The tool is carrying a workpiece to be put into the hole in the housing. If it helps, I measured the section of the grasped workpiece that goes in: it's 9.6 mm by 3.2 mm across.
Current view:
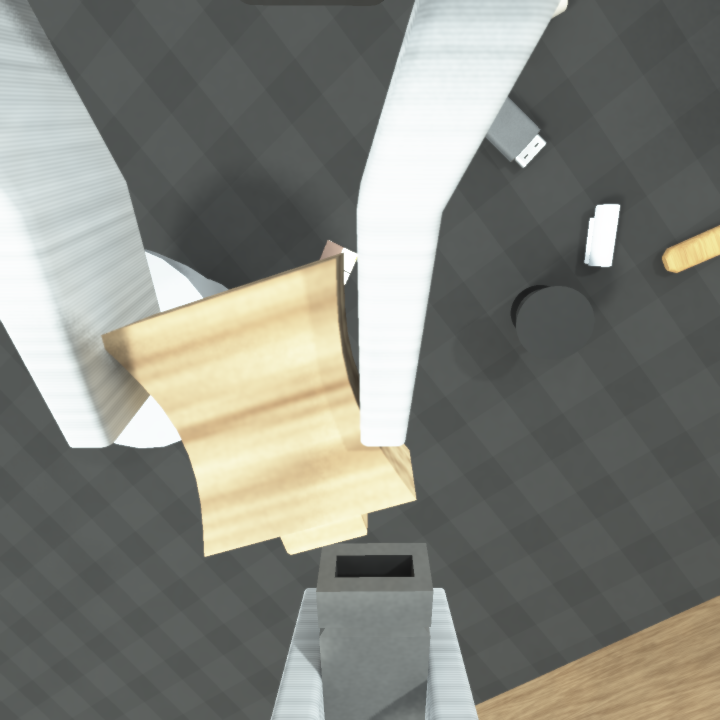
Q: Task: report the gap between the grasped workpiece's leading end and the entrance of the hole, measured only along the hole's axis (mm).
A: 7.1 mm
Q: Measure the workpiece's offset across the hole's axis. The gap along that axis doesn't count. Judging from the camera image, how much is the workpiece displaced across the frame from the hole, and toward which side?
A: 5.4 mm toward the left
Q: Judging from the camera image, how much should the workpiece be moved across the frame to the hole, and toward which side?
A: 5.4 mm toward the right
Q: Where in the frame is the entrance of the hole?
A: (374, 565)
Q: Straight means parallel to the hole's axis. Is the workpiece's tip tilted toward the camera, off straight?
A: Yes.
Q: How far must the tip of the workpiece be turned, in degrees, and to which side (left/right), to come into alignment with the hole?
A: 17 degrees, left
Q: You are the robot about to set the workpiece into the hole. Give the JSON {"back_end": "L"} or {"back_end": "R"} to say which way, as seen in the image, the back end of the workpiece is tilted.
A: {"back_end": "L"}
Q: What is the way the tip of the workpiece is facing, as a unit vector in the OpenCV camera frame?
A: [0.30, 0.91, 0.27]
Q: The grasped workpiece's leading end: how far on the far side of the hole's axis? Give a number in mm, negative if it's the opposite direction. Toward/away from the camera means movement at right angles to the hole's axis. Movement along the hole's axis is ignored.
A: -1.9
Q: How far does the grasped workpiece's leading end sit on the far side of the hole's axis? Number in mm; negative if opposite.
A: -1.9
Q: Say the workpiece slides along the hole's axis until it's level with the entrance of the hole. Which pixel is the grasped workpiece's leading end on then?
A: (331, 580)
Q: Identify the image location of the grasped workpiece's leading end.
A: (329, 535)
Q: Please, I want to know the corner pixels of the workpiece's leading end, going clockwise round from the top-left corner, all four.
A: (295, 537), (367, 518), (366, 534), (290, 554)
